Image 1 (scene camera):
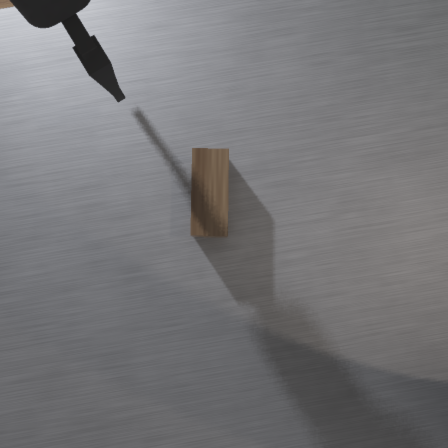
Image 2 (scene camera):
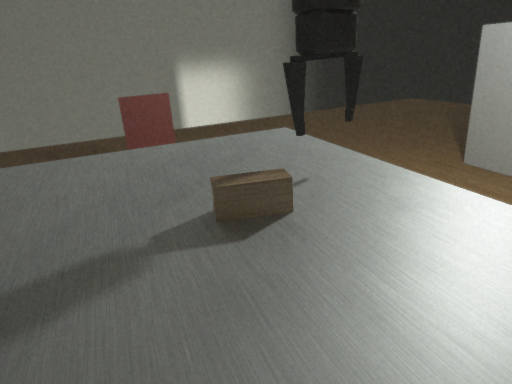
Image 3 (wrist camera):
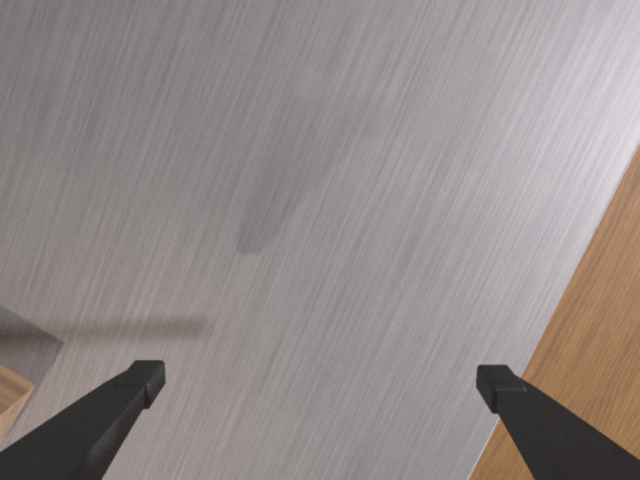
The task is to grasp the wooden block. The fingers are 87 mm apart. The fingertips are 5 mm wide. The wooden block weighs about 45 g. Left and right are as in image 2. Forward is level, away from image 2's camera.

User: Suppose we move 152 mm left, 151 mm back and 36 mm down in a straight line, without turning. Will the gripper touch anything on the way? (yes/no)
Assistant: yes
